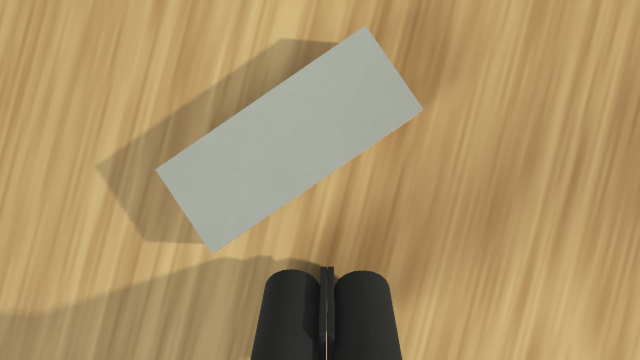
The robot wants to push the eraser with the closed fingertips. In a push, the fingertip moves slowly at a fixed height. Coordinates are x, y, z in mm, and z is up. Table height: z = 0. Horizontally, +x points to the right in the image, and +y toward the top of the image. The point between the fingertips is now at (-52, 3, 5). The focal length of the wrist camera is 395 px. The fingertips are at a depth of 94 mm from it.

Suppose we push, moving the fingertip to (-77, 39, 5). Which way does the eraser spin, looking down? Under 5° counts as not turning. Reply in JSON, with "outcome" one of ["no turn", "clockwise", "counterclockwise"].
{"outcome": "clockwise"}

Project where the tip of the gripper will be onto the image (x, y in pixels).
(225, 144)

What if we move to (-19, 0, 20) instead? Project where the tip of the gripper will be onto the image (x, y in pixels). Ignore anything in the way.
(497, 333)

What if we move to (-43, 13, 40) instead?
(387, 293)

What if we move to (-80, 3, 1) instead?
(217, 289)
